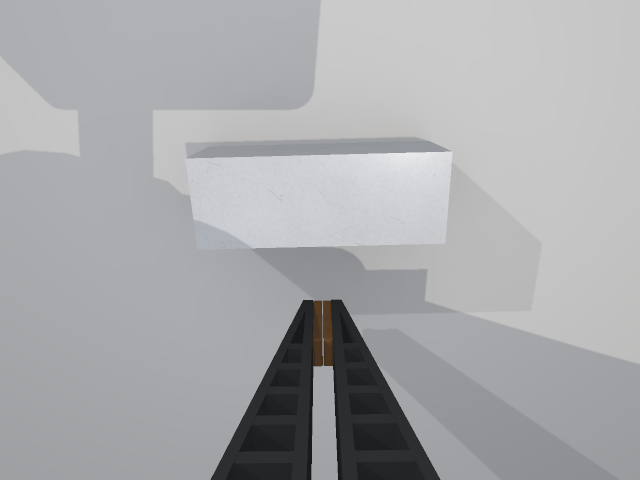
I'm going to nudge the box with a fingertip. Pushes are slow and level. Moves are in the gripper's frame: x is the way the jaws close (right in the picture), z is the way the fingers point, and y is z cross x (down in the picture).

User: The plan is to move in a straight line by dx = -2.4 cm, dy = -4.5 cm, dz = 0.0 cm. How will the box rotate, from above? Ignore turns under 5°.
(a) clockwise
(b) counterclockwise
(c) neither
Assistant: a

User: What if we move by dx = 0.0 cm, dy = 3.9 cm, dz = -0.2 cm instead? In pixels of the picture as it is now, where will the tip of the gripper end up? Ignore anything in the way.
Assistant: (323, 421)

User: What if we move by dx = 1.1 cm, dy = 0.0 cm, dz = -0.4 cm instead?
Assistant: (361, 319)

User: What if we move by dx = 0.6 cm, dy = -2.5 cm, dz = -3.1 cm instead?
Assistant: (353, 281)

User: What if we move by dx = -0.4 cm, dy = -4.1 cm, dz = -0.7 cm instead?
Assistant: (303, 181)
